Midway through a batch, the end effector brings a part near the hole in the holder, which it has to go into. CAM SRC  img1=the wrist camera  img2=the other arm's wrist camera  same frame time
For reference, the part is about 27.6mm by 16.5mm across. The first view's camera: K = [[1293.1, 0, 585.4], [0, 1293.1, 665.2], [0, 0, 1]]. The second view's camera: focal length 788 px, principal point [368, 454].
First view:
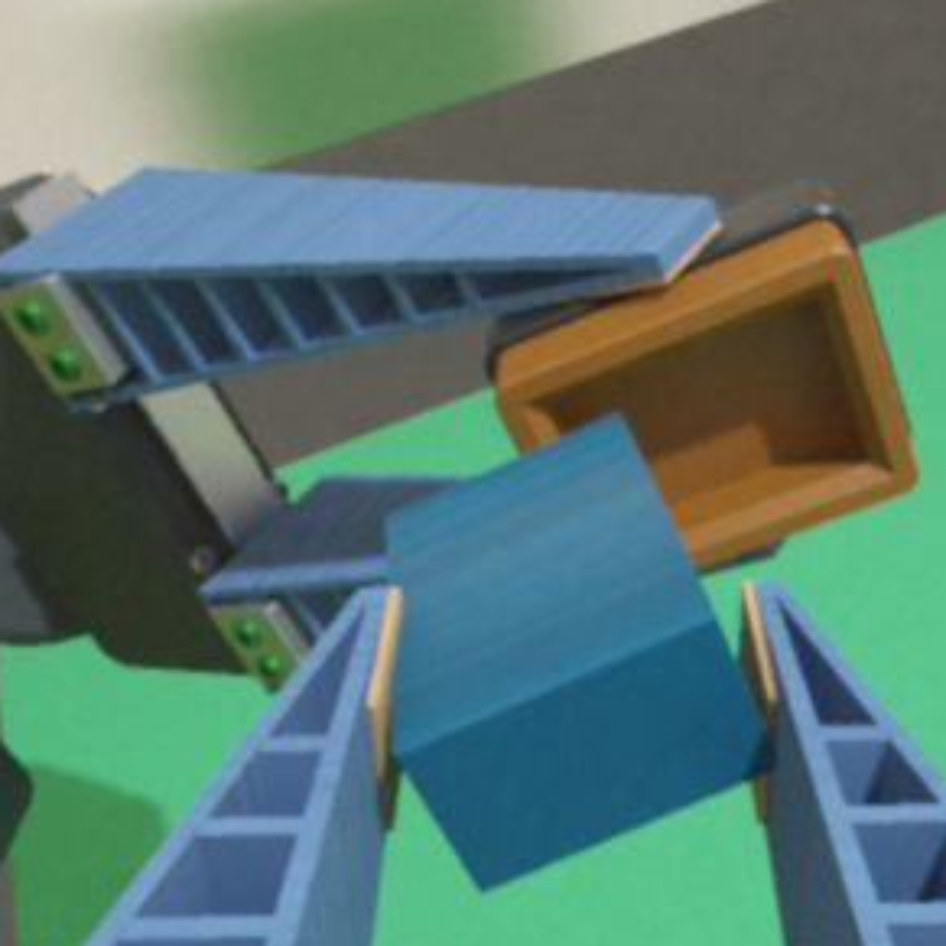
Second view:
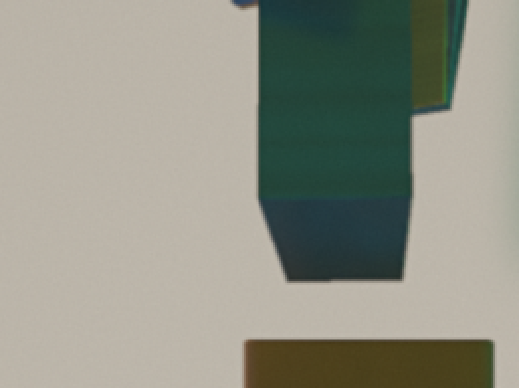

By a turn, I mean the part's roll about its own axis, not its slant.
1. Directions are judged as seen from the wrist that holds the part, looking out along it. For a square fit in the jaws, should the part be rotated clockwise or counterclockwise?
Clockwise

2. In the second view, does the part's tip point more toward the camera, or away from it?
Toward

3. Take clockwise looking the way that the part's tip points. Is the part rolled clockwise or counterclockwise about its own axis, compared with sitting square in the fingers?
Counterclockwise

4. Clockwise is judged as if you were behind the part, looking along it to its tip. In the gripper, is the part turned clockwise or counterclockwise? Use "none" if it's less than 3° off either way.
Counterclockwise

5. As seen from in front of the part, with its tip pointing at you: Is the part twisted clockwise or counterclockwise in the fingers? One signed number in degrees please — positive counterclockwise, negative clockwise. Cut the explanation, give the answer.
-22
